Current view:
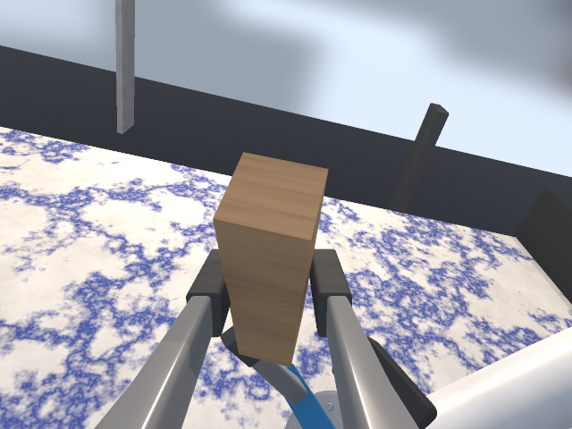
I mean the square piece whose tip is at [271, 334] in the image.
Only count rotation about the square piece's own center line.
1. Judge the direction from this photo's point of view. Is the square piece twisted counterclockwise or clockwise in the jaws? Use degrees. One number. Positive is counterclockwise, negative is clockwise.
-14
